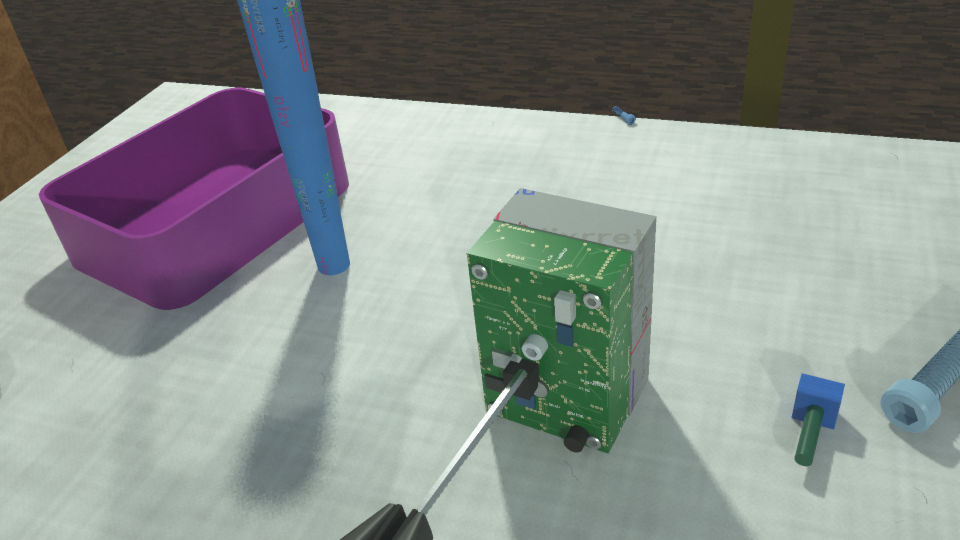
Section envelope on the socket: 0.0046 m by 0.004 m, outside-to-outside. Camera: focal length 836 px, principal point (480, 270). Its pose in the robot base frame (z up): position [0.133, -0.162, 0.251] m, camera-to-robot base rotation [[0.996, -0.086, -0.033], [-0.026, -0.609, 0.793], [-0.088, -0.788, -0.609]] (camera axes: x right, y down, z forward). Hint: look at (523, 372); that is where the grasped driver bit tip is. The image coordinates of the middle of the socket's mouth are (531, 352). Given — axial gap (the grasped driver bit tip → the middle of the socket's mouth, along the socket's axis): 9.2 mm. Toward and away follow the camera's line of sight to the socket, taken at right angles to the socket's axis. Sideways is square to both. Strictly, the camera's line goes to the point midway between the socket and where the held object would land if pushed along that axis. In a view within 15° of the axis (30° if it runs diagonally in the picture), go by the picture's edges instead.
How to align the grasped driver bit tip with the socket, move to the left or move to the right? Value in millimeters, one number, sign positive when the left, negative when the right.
1.5
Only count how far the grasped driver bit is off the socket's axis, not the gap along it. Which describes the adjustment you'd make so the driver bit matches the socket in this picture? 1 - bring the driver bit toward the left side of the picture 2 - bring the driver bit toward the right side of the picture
1
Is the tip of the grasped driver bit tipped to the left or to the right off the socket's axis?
Right
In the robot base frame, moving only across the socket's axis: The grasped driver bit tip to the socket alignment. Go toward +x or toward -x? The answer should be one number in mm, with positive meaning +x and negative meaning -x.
-1.1
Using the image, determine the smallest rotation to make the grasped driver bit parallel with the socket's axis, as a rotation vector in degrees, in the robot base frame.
[0, 0, 2]
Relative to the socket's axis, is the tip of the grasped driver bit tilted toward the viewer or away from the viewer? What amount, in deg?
1° toward
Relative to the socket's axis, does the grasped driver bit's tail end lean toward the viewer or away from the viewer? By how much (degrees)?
1° away
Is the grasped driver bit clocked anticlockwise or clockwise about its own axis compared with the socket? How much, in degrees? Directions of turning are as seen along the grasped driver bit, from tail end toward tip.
Hard to tell from this view: somewhere between 12° clockwise and 22° anticlockwise. I'd look again from closer, or from another side.
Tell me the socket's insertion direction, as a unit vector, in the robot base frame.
[0.50, 0.87, 0.00]
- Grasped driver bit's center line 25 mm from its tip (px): (486, 422)
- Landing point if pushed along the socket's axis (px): (534, 355)
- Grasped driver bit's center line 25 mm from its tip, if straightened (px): (489, 422)
